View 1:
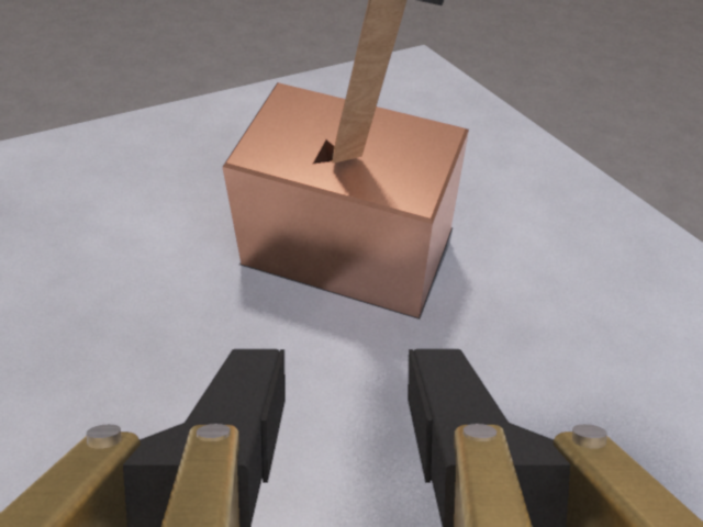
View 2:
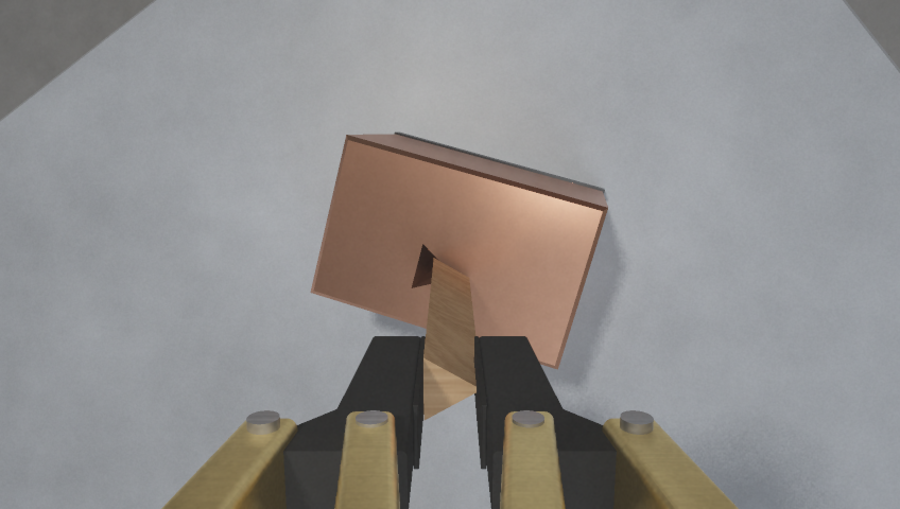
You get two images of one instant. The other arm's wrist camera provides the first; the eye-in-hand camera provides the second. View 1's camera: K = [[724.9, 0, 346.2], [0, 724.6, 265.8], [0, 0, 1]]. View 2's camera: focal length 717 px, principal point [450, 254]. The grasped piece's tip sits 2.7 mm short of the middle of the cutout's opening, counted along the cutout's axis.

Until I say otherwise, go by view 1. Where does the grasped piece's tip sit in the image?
[343, 152]

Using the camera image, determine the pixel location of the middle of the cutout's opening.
[329, 154]

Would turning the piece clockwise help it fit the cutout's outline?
Yes.

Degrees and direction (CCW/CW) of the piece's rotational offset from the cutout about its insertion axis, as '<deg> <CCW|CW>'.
15 CCW

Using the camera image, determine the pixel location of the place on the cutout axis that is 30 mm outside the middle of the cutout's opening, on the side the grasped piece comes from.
[327, 91]

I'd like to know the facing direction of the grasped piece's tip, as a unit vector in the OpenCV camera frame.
[-0.17, 0.54, 0.82]

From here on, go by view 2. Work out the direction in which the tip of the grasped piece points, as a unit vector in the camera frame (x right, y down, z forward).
[0.00, -0.21, 0.98]

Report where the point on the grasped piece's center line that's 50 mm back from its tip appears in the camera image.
[444, 328]

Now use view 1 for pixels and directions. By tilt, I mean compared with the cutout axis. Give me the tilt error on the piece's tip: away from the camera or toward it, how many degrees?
Away from the camera, 4°

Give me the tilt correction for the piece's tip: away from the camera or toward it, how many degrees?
Toward the camera, 4°

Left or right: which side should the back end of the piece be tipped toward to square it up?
Left

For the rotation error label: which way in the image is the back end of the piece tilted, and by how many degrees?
Right, 10°

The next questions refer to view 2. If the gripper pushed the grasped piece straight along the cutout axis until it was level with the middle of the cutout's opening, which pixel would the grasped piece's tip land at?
[447, 276]

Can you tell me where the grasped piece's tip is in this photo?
[445, 277]

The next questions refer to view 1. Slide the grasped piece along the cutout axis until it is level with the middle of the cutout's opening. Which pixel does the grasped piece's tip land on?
[343, 158]

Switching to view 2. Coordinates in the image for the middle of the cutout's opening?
[430, 270]

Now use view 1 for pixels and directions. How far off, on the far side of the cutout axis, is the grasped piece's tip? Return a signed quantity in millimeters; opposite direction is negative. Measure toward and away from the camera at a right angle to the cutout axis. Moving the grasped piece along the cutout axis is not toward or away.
-2.3

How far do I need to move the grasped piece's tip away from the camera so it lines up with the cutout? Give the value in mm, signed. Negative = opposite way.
2.3

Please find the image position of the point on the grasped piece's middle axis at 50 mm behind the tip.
[370, 47]

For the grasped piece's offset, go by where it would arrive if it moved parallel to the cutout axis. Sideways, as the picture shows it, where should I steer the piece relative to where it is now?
Further left

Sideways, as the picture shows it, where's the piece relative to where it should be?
Too far right

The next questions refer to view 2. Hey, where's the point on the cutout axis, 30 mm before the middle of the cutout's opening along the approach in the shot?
[407, 290]

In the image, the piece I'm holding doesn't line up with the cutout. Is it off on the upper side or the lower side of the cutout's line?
lower

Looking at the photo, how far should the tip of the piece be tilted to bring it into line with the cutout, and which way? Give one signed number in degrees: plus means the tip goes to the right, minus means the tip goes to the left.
10°

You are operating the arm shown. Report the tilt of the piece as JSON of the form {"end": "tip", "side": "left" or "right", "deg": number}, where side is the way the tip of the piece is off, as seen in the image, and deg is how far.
{"end": "tip", "side": "left", "deg": 10}
